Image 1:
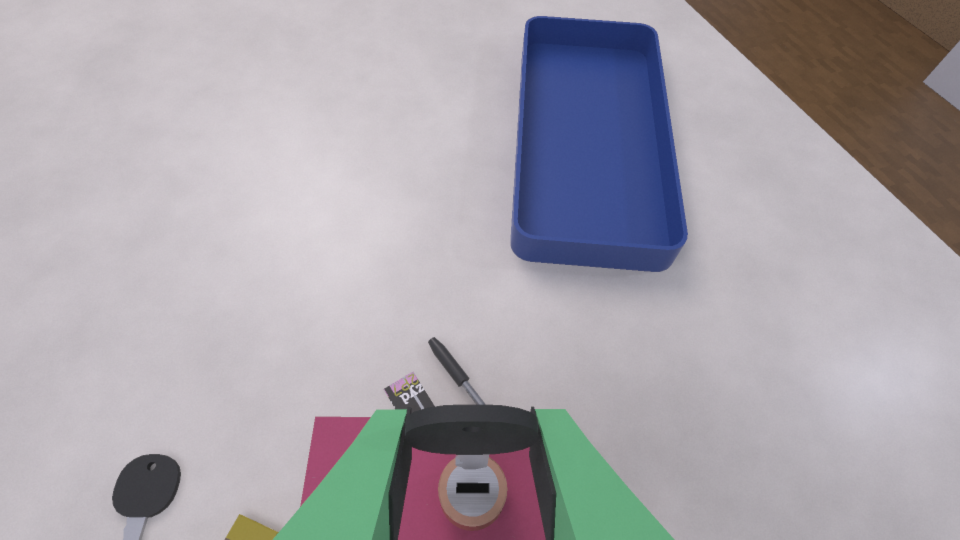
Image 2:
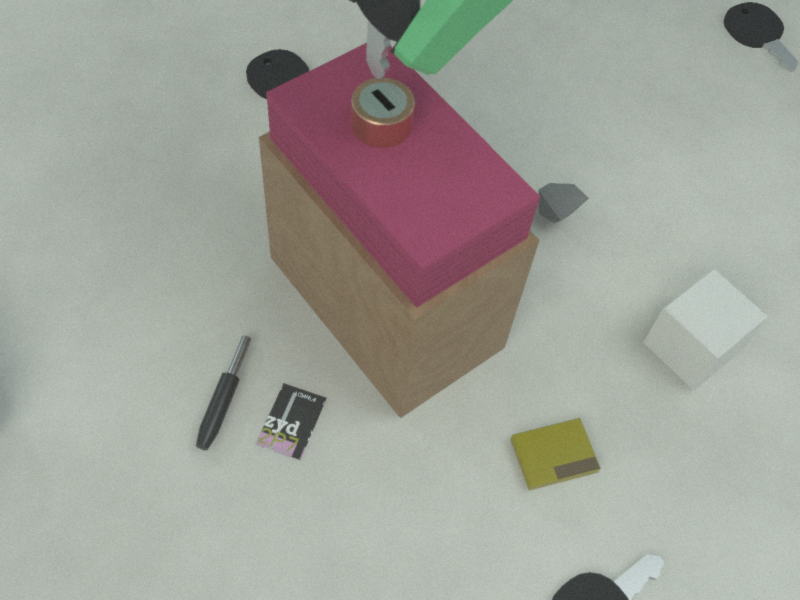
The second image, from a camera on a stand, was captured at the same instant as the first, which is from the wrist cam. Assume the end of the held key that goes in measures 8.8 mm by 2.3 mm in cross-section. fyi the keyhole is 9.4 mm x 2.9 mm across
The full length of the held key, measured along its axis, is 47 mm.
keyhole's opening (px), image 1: (472,488)
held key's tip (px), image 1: (469,464)
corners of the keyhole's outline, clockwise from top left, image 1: (456,482), (489,482), (489,493), (456,493)
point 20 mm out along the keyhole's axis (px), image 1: (473,474)
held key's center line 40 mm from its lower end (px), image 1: (472,422)
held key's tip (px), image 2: (377,75)
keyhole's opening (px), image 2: (383,100)
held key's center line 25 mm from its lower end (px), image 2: (381,10)
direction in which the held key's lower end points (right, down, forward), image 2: [-0.06, 0.51, 0.86]
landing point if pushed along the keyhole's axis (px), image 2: (376,106)
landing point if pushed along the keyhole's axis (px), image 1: (469,475)
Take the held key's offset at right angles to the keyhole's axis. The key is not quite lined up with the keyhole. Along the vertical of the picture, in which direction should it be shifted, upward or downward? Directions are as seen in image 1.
Downward
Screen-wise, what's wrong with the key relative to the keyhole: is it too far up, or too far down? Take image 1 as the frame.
It's too far up on the screen.
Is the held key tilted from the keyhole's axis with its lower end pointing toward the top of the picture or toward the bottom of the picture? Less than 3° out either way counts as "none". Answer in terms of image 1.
none
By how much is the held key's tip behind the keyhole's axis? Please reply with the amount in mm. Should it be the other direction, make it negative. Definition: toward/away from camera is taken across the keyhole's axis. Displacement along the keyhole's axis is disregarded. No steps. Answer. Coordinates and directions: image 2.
-3.0
